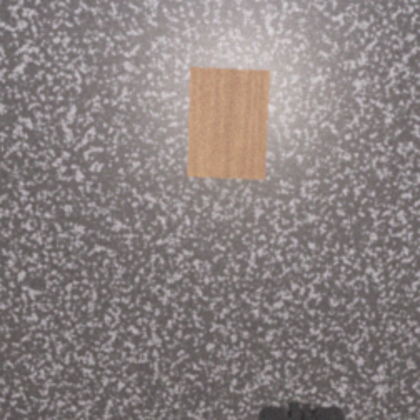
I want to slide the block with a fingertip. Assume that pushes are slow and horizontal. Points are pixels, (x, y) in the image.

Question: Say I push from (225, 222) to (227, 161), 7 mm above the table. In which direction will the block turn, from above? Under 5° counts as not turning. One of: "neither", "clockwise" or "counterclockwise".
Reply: neither
